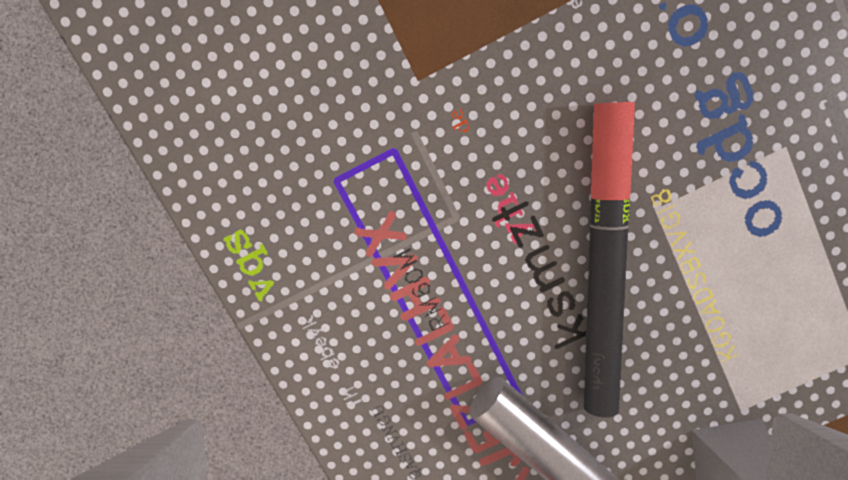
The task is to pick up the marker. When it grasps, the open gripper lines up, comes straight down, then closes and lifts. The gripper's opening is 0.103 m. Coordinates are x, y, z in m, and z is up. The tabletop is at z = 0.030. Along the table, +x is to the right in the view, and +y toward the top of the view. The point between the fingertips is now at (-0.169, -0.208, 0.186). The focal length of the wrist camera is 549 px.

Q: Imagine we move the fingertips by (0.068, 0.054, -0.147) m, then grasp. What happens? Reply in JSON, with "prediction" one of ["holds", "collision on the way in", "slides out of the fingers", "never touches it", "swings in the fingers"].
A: {"prediction": "holds"}
